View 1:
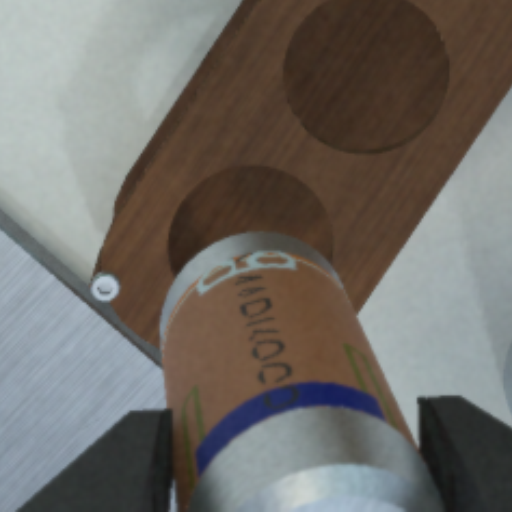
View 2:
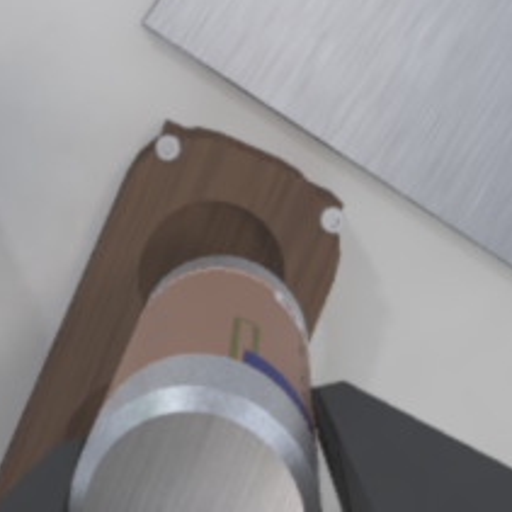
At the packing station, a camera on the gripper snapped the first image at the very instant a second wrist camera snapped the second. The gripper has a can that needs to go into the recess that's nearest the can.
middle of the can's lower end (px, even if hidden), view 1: x=253, y=316
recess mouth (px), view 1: x=250, y=246
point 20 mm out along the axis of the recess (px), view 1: x=252, y=297
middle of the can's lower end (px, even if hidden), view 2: x=223, y=337
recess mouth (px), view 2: x=211, y=275
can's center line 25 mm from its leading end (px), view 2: x=213, y=396
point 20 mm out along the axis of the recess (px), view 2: x=216, y=305
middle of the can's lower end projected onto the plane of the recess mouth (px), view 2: x=214, y=287
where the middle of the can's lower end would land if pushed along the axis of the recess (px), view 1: x=250, y=233

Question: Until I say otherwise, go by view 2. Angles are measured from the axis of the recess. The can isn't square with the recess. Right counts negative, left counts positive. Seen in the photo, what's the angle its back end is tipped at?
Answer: 6.7°

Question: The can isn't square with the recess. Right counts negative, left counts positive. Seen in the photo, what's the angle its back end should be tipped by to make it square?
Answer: -6.7°

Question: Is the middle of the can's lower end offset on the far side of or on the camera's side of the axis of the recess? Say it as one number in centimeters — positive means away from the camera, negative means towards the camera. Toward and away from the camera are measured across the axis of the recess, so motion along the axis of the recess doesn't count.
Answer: +0.24

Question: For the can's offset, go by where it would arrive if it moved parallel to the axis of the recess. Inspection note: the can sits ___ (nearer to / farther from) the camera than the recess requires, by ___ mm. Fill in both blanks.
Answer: Farther from, 2.4 mm
